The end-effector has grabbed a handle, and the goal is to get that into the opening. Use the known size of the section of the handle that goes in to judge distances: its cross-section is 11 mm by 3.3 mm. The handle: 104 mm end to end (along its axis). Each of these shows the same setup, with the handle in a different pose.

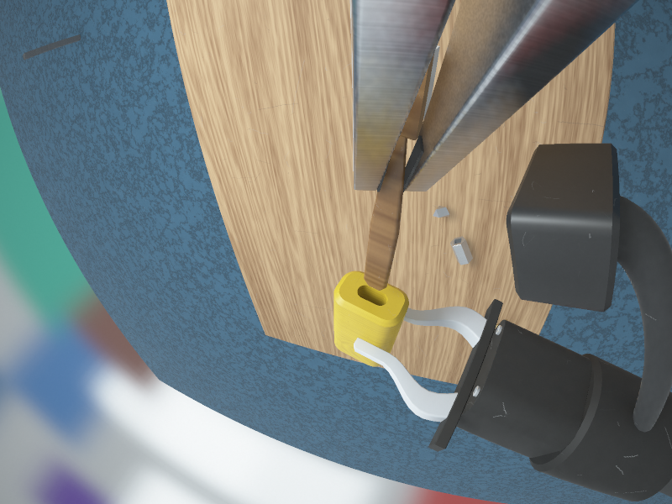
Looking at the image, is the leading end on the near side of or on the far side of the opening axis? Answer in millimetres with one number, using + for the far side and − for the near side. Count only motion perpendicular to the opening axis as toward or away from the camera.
0
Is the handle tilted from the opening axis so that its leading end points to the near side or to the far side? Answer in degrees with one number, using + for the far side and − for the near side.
0
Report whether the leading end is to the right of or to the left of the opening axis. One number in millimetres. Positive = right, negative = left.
0
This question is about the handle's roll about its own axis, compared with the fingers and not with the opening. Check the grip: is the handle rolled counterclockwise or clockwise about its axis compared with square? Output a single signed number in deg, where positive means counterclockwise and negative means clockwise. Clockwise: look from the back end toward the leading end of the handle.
-30
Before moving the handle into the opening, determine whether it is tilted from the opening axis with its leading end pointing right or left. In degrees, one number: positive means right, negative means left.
0

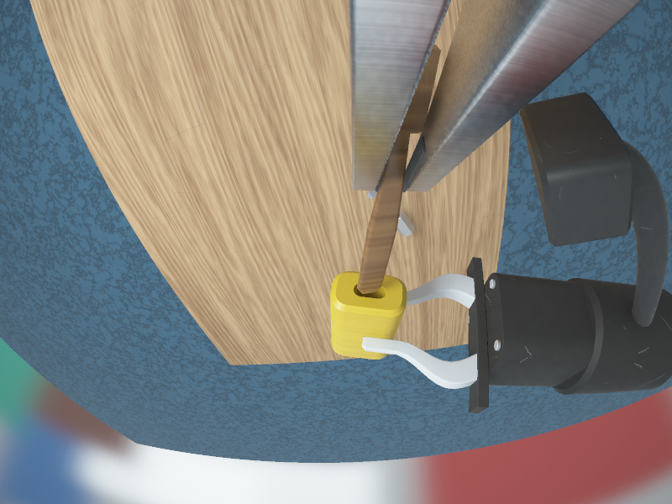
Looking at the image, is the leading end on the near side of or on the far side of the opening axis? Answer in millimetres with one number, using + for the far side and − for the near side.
-2
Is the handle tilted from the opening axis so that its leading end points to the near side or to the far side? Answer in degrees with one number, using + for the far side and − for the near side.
-3
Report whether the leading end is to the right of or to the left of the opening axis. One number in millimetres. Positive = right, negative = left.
-1
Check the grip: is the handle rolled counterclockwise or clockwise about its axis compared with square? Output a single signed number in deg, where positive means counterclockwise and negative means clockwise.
11
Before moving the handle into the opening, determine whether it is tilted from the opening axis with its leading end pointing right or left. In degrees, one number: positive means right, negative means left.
-2

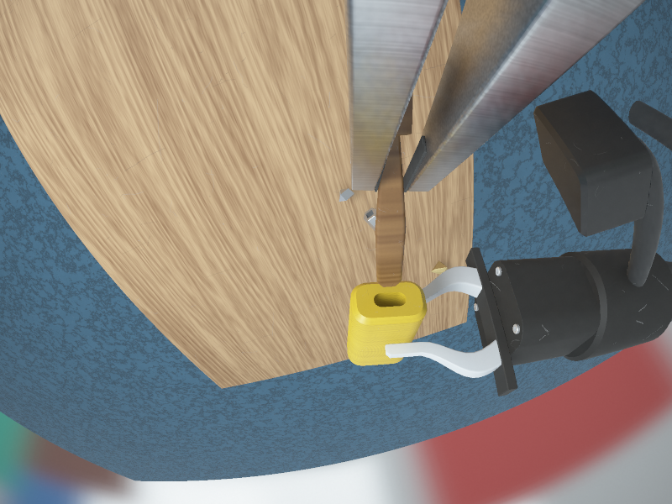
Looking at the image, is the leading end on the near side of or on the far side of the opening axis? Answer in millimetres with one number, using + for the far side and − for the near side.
4
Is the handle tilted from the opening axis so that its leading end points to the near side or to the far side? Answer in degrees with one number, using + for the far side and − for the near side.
2
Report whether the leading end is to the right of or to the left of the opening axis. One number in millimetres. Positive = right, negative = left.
-2
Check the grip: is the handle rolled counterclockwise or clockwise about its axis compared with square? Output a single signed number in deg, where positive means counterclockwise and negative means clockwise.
0
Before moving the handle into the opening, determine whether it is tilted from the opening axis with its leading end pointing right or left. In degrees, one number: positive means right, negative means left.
6

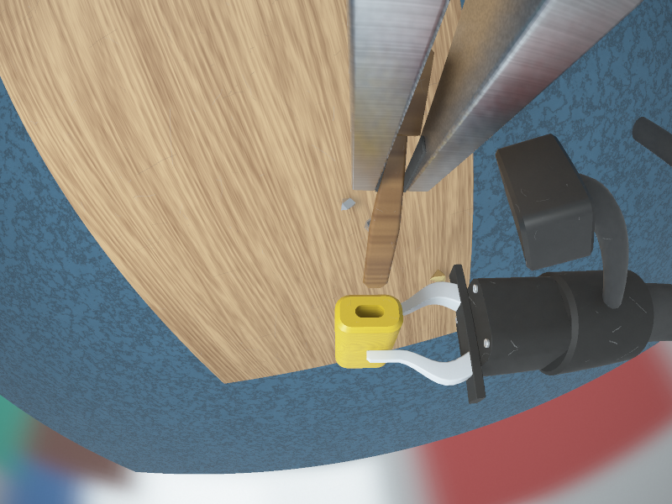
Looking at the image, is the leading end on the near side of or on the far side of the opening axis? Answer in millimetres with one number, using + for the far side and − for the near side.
0
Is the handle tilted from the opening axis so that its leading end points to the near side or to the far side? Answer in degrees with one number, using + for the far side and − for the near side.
0
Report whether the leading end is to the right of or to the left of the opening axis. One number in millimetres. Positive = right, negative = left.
0
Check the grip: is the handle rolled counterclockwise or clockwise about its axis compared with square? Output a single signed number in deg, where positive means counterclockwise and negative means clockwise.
0
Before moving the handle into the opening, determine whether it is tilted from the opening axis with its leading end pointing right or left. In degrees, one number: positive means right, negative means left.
0

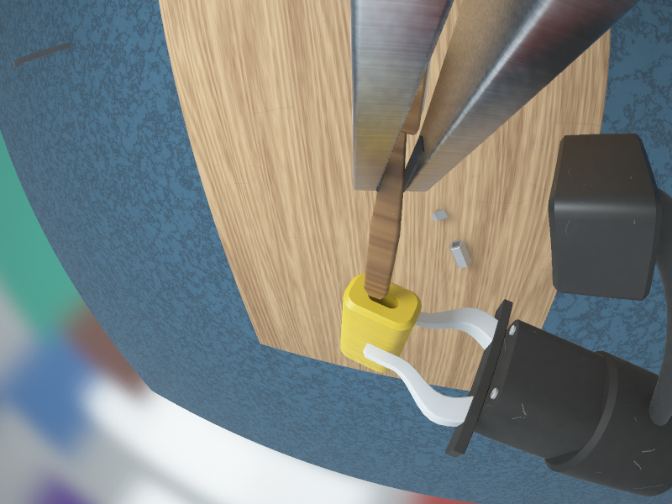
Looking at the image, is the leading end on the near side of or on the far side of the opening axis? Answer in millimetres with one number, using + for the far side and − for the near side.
-1
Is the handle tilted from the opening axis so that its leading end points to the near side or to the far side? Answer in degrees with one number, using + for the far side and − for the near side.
-3
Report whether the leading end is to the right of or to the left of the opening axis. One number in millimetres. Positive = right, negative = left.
-4
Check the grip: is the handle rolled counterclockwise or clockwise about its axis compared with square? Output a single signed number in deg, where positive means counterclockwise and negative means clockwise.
-25
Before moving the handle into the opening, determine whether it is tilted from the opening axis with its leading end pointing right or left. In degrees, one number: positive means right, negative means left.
2

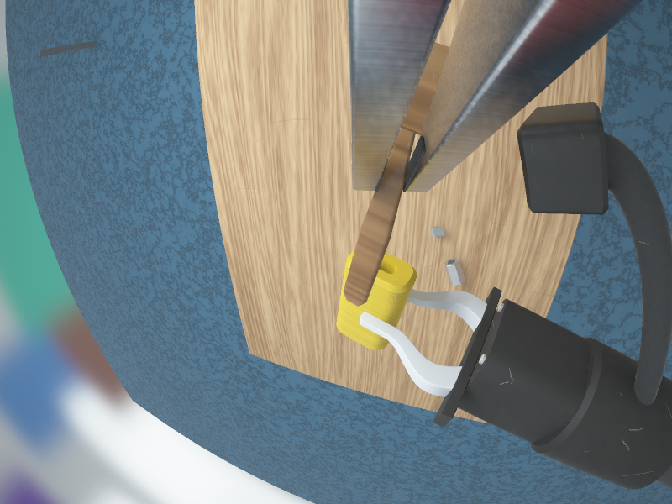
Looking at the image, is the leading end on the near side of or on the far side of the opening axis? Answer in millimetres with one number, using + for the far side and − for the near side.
-28
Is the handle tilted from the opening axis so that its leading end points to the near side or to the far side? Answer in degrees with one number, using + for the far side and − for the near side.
-3
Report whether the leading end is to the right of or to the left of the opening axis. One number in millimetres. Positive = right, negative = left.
-9
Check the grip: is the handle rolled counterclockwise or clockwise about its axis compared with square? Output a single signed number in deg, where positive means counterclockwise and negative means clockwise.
-30
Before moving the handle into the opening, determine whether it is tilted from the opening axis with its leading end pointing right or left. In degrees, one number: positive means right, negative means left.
-4

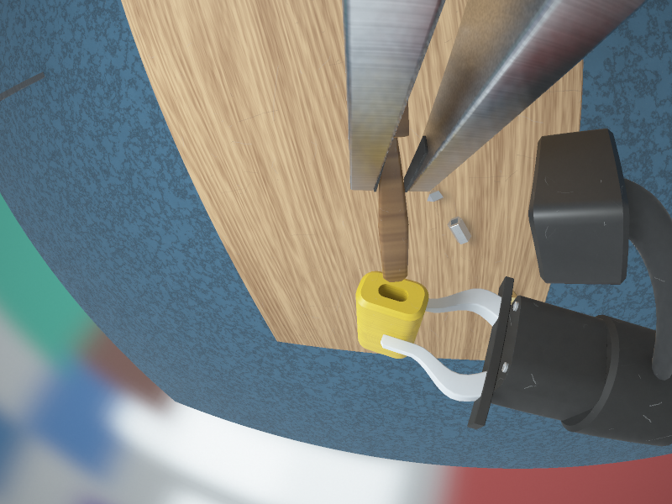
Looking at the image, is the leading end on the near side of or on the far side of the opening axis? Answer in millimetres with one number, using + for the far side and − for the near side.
0
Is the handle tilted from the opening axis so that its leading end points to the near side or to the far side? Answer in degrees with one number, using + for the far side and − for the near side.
2
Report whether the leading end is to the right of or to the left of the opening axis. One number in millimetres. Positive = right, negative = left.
0
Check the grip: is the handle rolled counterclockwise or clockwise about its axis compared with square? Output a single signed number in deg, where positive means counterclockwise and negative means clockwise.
0
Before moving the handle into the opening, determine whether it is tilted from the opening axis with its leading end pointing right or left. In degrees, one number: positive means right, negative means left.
5

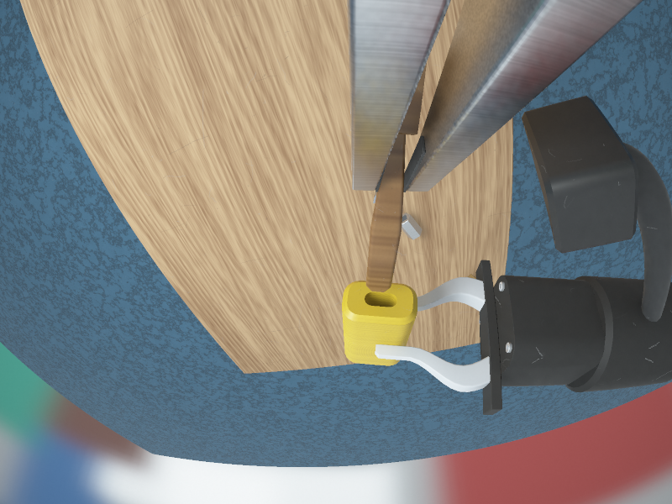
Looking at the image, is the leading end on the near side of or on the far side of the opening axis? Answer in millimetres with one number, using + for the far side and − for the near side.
1
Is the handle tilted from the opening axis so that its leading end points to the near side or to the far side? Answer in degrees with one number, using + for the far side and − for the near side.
-2
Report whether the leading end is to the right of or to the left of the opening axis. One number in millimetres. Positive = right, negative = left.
-2
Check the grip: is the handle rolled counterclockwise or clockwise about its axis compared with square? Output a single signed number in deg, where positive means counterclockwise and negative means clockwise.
-7
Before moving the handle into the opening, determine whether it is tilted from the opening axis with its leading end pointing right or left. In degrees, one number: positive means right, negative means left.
-1
